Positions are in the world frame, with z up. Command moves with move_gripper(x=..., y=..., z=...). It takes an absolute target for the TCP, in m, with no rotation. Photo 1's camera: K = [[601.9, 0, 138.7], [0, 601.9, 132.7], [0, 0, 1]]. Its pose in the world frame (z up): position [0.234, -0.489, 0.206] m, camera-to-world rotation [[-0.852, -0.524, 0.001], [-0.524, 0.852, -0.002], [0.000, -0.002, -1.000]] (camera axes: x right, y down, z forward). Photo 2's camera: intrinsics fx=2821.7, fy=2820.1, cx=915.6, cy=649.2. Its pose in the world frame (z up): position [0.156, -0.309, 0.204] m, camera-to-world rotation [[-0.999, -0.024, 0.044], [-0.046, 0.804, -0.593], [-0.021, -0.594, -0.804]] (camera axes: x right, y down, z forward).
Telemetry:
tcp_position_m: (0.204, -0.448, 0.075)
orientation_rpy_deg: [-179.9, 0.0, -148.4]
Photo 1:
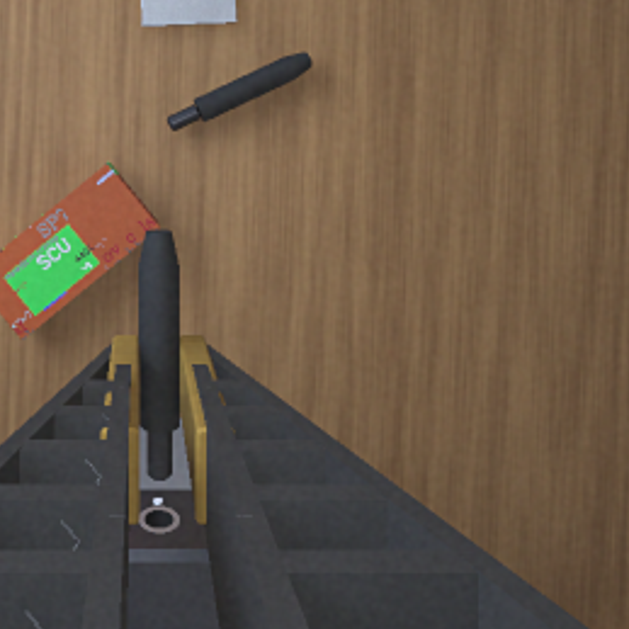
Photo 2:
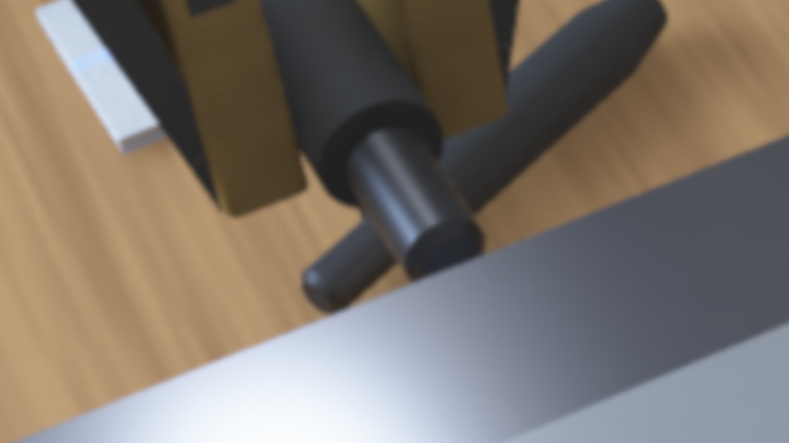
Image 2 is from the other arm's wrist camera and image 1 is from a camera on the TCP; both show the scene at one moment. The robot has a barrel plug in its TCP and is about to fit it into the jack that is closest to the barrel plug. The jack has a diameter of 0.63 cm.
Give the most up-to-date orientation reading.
[-179.9, 0.0, -148.4]
